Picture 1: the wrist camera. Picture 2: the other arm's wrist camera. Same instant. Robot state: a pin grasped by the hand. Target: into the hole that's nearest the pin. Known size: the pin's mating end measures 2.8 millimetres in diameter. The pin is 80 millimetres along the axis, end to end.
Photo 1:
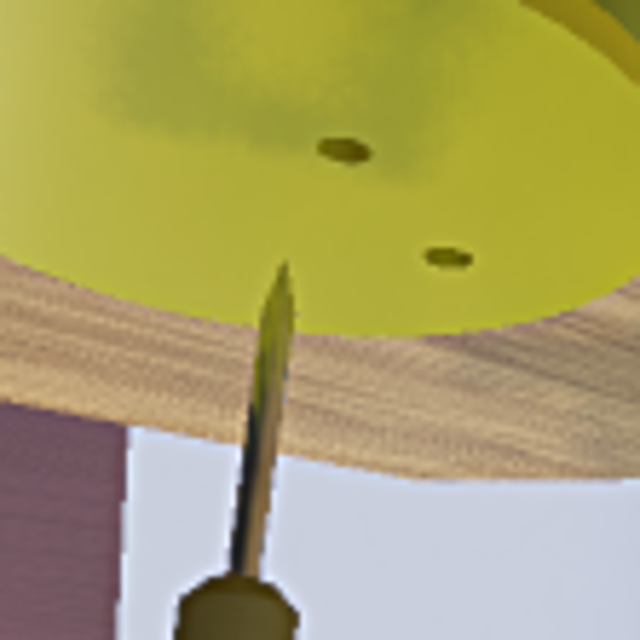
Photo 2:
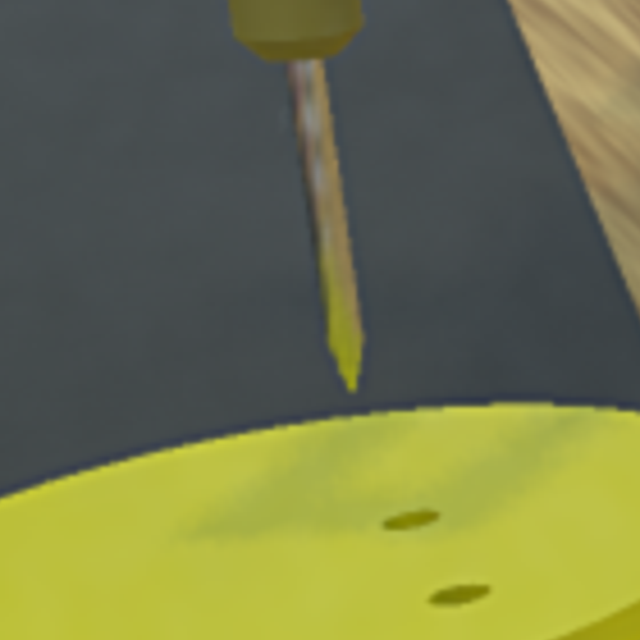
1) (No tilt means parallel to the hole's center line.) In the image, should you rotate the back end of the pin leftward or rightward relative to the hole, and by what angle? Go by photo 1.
Leftward, 2.2°
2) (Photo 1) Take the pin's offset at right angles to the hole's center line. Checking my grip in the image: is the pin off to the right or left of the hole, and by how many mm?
Left, 3.2 mm
